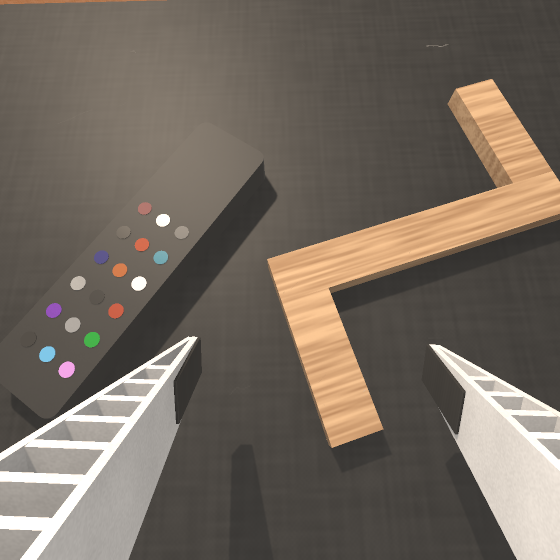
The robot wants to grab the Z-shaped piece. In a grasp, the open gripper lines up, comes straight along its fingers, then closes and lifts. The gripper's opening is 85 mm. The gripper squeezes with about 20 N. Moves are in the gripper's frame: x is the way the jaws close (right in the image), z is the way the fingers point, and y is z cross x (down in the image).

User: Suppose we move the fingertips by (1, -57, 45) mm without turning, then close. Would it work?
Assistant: No.

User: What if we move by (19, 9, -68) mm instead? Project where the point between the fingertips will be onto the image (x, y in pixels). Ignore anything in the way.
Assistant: (411, 544)

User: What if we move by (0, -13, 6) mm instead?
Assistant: (312, 320)

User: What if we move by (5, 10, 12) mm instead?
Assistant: (320, 367)

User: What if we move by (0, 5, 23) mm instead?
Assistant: (308, 343)

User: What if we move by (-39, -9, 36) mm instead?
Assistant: (226, 302)
